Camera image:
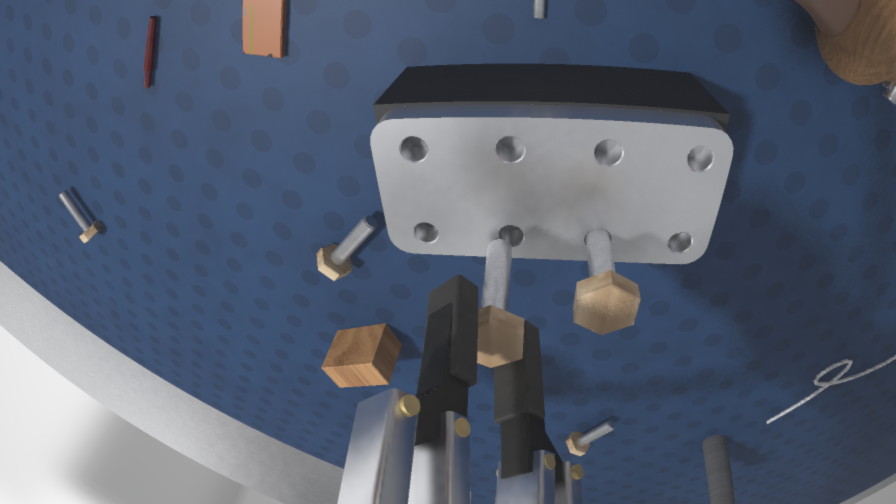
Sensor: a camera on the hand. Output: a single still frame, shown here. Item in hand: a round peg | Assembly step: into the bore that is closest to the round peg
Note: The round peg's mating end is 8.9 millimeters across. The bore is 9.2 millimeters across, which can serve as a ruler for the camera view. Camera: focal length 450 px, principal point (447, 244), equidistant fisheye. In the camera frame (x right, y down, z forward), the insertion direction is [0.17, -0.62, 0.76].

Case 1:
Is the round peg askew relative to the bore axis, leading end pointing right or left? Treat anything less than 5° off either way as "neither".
neither
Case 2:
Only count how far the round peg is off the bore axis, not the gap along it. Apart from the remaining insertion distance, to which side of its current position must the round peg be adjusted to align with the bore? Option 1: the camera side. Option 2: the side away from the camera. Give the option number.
1
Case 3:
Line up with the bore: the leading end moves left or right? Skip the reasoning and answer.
right
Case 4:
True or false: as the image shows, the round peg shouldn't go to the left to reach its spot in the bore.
True
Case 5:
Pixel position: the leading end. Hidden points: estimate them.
(500, 246)
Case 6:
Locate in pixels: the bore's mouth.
(510, 236)
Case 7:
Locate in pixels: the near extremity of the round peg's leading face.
(501, 239)
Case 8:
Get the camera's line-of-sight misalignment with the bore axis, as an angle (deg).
38°
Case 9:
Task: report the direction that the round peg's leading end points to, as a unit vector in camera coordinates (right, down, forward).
[0.15, -0.64, 0.75]
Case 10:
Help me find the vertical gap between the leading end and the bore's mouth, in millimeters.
2.2 mm
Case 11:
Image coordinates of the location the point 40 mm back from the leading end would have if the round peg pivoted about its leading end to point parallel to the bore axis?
(488, 330)
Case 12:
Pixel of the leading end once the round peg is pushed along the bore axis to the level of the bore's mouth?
(500, 243)
